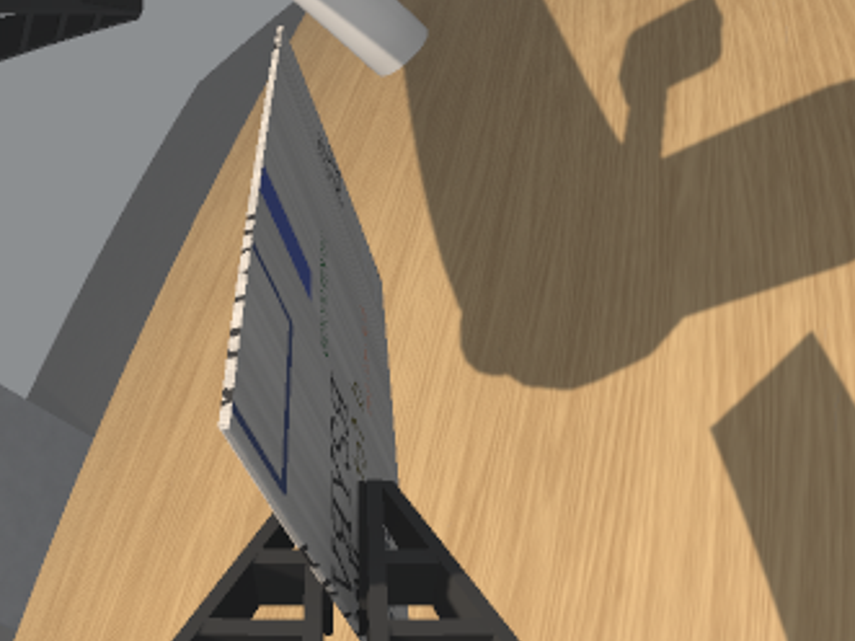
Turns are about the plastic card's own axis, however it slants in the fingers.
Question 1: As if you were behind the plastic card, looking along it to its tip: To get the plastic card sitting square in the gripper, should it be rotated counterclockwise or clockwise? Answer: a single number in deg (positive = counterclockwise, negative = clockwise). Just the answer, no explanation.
-18
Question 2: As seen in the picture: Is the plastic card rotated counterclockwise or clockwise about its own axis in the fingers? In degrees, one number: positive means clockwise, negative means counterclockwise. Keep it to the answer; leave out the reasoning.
-18
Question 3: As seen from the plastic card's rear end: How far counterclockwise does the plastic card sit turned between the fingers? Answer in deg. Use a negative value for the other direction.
18
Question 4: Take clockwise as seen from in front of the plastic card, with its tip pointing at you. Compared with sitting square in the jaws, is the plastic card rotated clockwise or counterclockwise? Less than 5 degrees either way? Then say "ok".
clockwise
